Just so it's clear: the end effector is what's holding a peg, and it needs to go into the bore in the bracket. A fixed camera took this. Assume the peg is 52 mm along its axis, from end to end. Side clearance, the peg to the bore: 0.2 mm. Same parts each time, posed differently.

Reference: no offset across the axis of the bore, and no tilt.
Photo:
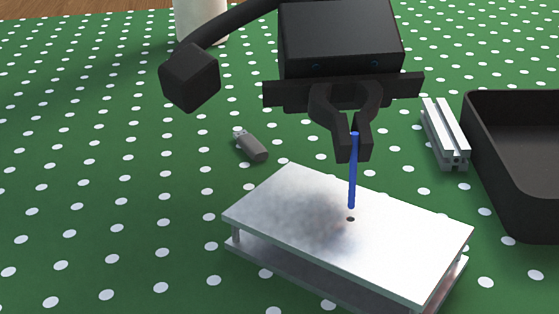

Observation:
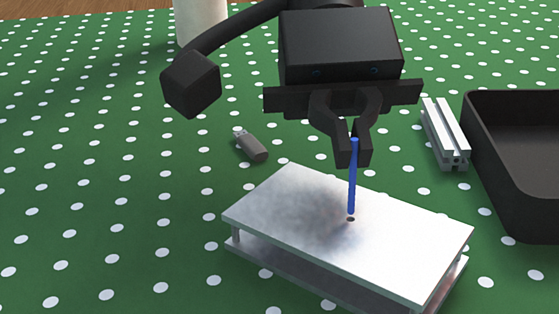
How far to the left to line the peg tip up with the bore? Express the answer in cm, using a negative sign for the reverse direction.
0.0
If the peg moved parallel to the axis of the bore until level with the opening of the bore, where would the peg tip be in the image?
(350, 218)
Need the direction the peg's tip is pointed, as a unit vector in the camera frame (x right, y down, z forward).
[0.03, 0.86, 0.51]

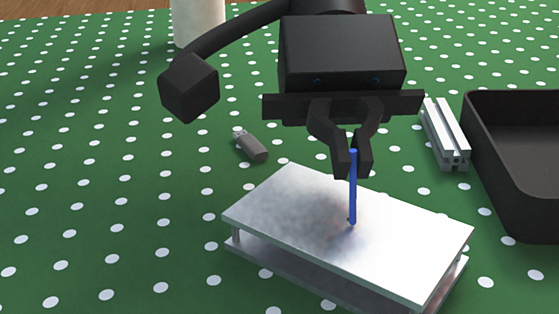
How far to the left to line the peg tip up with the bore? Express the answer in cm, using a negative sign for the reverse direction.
+0.1
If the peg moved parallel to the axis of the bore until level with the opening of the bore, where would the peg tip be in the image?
(352, 225)
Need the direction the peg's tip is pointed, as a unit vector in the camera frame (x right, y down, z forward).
[0.07, 0.85, 0.52]

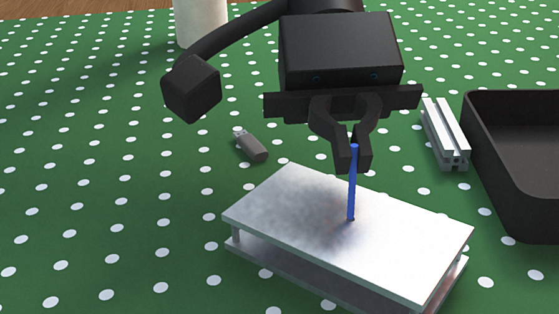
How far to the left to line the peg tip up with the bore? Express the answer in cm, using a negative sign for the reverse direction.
0.0
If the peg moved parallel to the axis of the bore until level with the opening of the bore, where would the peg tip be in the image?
(350, 219)
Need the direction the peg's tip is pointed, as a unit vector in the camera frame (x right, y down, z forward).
[0.02, 0.86, 0.52]

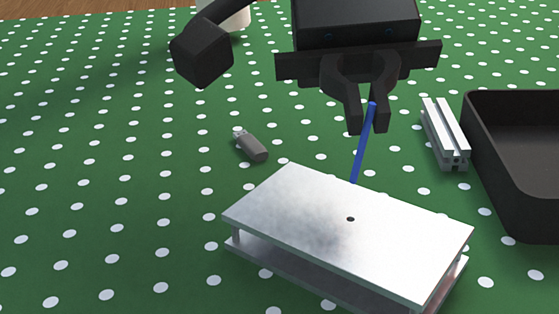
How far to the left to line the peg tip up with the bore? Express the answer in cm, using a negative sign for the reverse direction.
0.0
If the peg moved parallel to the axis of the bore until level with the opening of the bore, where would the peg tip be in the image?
(350, 219)
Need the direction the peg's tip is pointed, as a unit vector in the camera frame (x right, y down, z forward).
[-0.15, 0.86, 0.50]

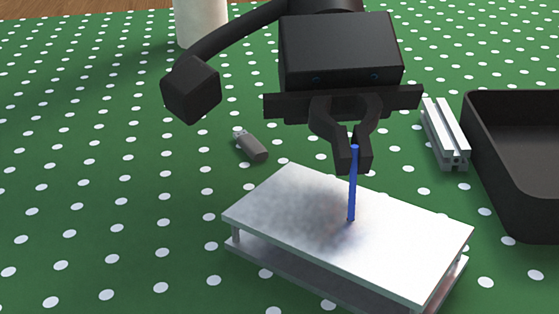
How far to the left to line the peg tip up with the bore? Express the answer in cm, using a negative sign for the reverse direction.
0.0
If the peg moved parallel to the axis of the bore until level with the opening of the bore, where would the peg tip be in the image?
(350, 220)
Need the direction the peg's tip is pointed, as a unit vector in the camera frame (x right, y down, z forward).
[0.03, 0.85, 0.52]

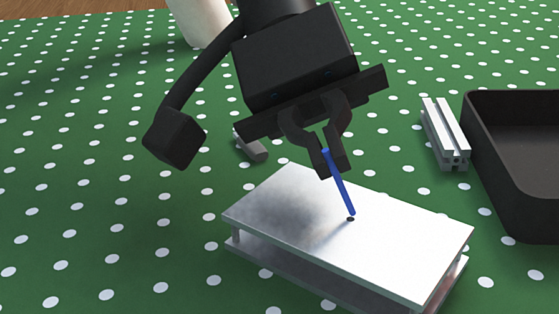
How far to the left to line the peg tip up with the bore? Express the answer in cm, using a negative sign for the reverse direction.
+0.2
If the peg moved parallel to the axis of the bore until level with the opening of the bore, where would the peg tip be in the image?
(353, 216)
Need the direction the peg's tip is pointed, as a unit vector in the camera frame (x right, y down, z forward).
[0.38, 0.76, 0.52]

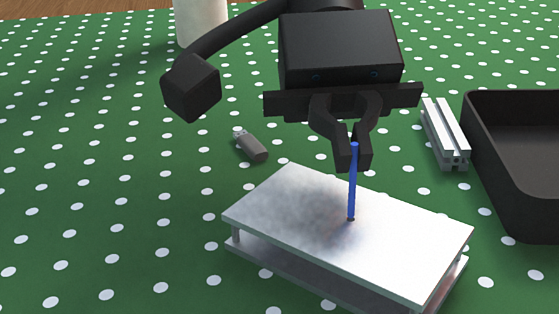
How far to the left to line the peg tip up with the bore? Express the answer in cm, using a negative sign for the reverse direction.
0.0
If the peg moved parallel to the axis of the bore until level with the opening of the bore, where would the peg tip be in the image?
(350, 219)
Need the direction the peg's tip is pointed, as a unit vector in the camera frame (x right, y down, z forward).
[0.03, 0.85, 0.52]
